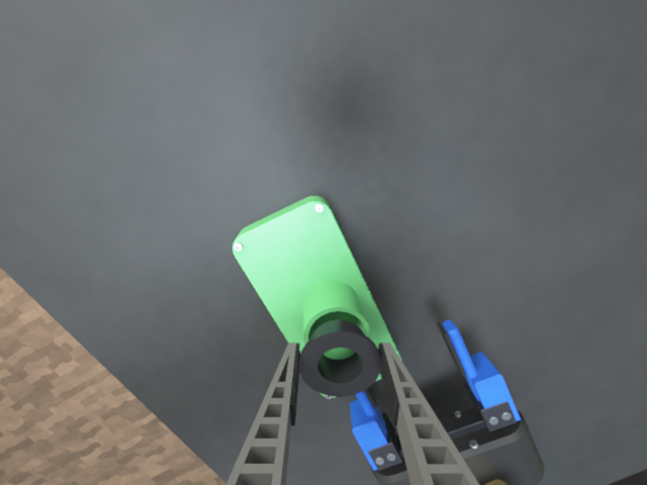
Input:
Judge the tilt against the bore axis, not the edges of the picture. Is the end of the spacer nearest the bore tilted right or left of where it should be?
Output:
right

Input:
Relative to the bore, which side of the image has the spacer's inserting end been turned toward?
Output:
Right

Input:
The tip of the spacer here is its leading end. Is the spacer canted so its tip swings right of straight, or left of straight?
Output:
Right
